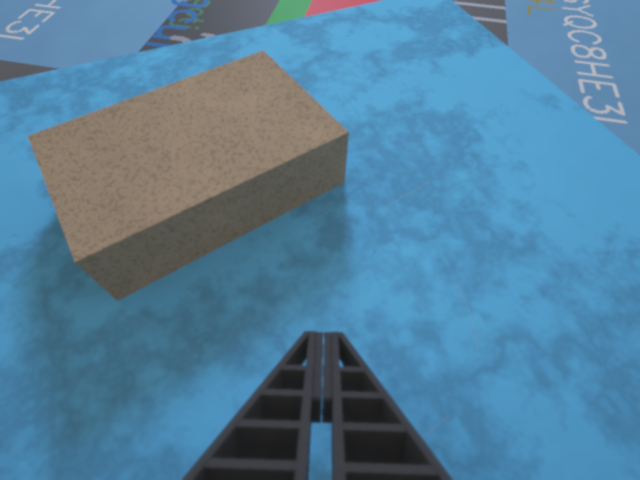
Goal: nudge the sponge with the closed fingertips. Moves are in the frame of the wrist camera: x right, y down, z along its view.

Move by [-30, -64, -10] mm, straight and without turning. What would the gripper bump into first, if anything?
Nothing

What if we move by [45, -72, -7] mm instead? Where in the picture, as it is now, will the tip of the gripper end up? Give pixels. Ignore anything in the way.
[481, 92]

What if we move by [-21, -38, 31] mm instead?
[267, 219]
